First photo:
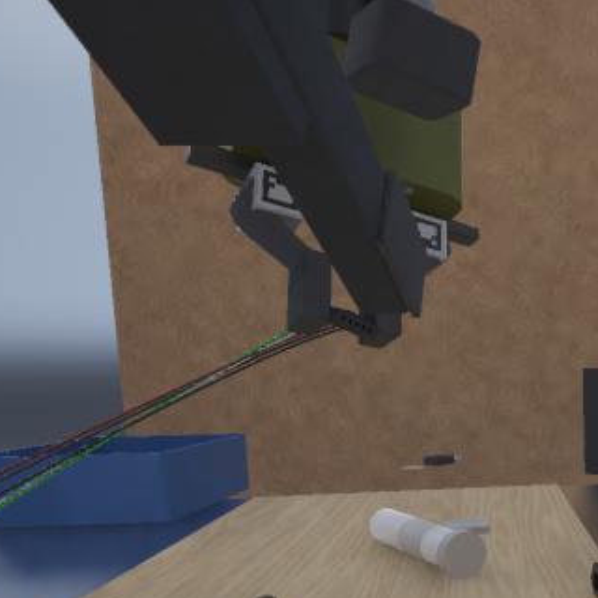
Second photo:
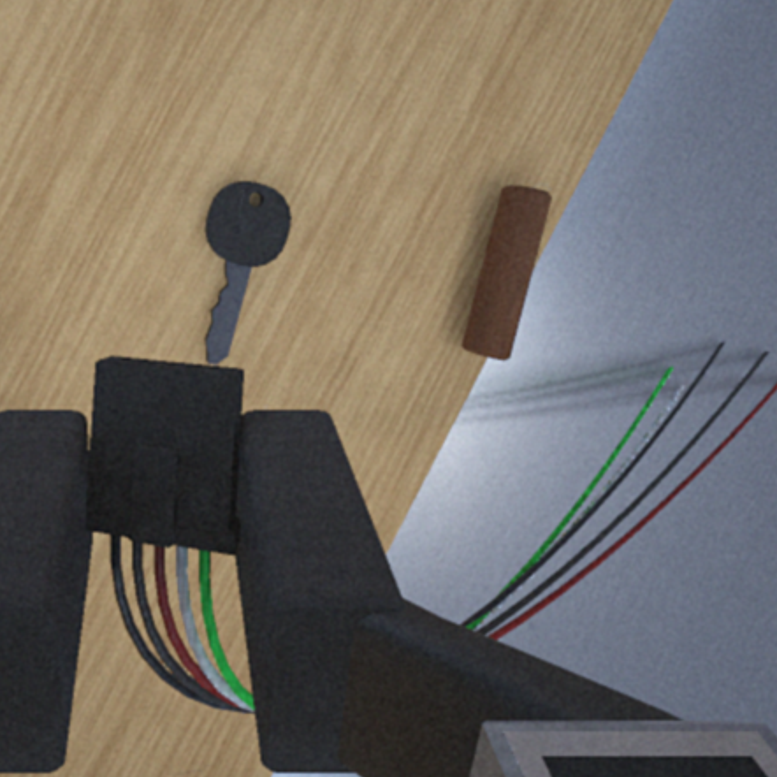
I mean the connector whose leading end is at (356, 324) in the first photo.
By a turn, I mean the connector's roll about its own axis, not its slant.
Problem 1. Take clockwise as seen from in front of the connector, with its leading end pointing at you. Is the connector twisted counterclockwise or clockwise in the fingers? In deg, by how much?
clockwise, 15°
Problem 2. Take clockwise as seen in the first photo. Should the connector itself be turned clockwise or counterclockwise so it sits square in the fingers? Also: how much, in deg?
counterclockwise, 15°
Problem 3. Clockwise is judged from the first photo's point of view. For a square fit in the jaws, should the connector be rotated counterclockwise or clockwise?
counterclockwise
